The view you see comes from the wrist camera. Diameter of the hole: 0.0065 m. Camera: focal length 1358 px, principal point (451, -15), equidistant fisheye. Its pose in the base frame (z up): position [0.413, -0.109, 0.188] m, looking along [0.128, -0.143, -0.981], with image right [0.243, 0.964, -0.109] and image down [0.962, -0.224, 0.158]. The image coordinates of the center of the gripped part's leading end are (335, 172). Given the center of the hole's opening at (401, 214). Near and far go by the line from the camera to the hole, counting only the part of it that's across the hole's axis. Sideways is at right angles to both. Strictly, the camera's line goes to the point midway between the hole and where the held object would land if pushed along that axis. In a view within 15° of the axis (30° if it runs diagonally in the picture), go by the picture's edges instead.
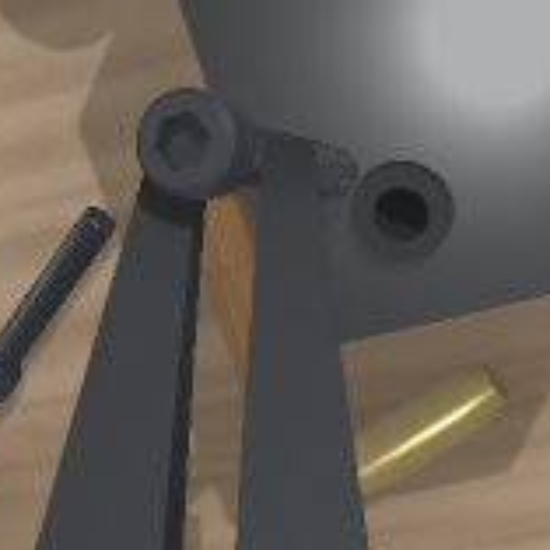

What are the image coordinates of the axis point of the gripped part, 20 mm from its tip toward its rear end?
(270, 159)

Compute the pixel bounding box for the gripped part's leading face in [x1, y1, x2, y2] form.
[311, 147, 359, 198]

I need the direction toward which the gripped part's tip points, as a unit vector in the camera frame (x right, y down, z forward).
[0.23, 0.19, 0.95]

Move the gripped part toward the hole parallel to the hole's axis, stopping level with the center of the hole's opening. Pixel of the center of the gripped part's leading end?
(337, 169)

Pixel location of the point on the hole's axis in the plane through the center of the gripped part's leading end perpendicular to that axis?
(399, 217)

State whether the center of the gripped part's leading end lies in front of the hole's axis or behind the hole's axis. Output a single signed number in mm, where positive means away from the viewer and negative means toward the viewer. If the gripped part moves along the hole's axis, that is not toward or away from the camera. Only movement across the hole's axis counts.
-1.0

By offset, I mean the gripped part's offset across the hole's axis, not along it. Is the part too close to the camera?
Yes.

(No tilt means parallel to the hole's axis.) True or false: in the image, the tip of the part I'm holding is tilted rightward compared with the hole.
True

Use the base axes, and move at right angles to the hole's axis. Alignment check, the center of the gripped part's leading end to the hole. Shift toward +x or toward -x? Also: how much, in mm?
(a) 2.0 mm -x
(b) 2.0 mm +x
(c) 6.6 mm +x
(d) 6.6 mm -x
c

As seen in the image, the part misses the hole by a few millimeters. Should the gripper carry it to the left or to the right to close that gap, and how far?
To the right, 8.8 mm

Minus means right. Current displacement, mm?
8.8 mm

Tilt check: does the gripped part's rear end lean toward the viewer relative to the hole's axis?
Yes

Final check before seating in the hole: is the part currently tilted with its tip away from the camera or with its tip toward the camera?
It is tilted with its tip 14.4° away from the camera.

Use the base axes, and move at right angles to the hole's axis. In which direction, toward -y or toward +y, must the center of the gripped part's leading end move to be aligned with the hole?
+y

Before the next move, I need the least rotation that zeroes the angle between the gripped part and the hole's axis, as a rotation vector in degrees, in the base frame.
[-3, 21, 0]

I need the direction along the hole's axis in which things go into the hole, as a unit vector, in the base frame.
[0.00, 0.00, -1.00]

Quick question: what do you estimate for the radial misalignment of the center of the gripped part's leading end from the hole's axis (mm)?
8.8
